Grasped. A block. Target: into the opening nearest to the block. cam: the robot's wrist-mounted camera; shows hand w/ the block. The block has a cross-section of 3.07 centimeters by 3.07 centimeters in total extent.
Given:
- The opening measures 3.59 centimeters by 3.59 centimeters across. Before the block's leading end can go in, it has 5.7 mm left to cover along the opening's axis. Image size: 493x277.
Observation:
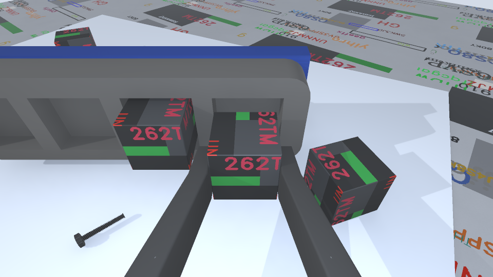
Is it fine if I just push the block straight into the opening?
Yes. It's lined up and straight, so slide it straight in.
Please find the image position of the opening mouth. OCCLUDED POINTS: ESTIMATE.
(247, 126)
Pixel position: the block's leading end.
(245, 135)
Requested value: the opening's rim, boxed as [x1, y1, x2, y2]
[211, 98, 283, 149]
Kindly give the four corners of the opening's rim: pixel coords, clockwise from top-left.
(211, 98), (283, 98), (278, 149), (217, 149)
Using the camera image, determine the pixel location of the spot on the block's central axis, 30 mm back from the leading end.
(244, 179)
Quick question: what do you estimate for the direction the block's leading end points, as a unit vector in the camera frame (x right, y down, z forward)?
[0.00, -0.67, 0.75]
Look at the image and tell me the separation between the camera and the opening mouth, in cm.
14.4 cm
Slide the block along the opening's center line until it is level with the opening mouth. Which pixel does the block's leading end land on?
(245, 128)
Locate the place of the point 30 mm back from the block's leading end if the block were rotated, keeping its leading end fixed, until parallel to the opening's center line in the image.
(244, 179)
